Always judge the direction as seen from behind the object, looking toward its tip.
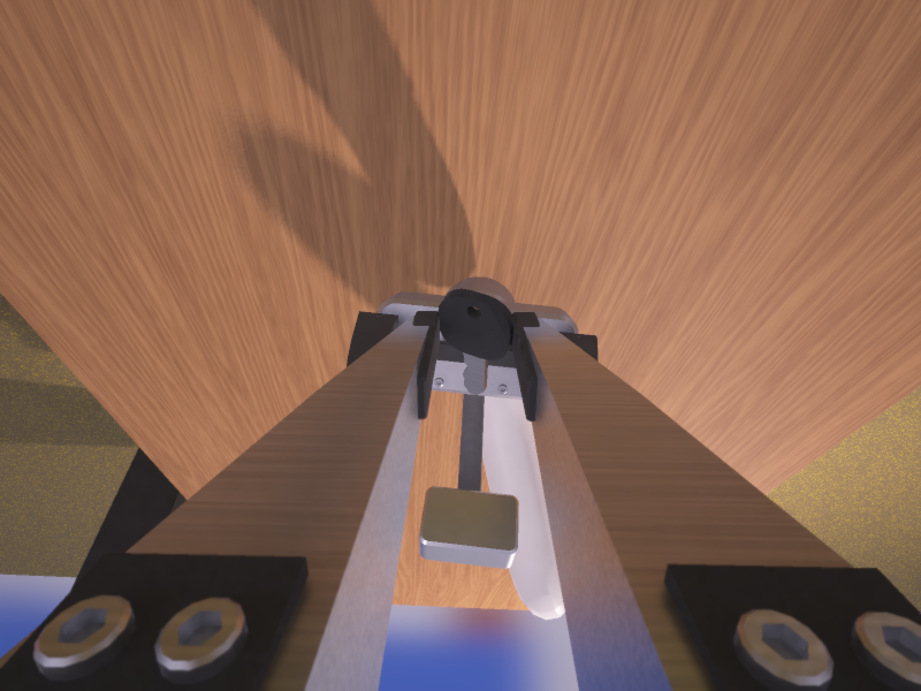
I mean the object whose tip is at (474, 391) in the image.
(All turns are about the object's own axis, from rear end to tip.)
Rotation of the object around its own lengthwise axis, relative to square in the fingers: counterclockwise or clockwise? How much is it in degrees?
23.3° clockwise
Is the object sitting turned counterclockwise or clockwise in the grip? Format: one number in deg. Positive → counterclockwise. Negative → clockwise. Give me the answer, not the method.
-23.3
